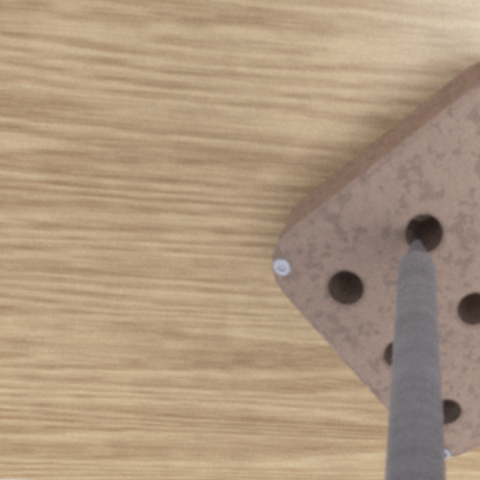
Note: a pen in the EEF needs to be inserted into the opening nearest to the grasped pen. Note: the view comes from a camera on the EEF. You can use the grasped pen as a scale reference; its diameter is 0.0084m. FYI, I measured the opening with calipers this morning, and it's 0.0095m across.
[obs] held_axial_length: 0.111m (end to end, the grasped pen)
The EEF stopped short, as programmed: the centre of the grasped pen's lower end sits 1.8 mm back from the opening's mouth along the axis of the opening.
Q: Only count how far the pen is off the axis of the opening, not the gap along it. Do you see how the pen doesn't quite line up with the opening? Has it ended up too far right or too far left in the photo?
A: It's ended up too far left.
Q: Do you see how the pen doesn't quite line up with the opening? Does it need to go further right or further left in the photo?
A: It needs to go further right.
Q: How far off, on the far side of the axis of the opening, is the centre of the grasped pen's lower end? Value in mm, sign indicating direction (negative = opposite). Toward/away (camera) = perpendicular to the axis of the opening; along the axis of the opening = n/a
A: -0.2
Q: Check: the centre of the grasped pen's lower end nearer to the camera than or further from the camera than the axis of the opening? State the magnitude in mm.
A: nearer, 0.2 mm
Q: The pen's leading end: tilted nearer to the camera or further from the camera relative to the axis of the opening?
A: nearer
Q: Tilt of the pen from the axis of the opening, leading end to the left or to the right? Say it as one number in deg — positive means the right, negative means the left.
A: +2.3
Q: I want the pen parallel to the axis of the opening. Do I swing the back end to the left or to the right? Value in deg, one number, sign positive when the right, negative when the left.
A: +2.3
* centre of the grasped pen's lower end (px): x=417, y=237
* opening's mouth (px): x=424, y=235
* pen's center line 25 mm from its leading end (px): x=416, y=285
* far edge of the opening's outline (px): x=426, y=253
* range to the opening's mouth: 14.6 cm
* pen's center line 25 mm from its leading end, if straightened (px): x=420, y=278
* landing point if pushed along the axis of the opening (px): x=416, y=235
